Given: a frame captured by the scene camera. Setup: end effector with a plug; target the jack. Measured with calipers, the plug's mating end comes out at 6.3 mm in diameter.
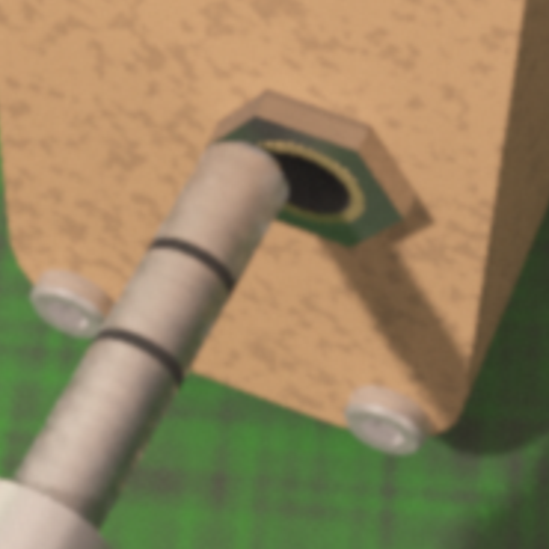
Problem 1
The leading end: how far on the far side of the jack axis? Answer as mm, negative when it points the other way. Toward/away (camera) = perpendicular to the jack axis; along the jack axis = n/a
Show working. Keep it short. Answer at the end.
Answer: Leading end at (251, 163), jack at (303, 183)
Gap along the axis ≈ 1.5 mm
Pushed straight in, it lands at (260, 146)
Its miss has a component of 13.9 px towards the camera
Scale that way ≈ 7.35 px/mm
Offset = 13.9 / 7.35 = 1.9 mm
Answer: -1.9

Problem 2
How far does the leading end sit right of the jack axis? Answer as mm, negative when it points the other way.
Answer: -3.8

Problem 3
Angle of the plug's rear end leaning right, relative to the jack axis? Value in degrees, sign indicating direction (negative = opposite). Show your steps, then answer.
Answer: Leading end at (251, 163)
20 mm back along its center line: (115, 401)
If it were straight, that would be at (132, 408)
The difference has a component of 18.0 px left
At about 15.64 px/mm, that's 18.0 / 15.64 = 1.2 mm
Its rear end leans asin(1.2 / 20) = 3° that way, so its leading end points right
Answer: -3
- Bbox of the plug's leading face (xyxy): [222, 142, 281, 184]
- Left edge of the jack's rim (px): (257, 160)
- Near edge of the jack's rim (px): (315, 159)
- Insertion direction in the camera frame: [0.38, -0.76, 0.53]
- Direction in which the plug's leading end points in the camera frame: [0.43, -0.74, 0.52]
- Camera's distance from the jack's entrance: 20.7 cm
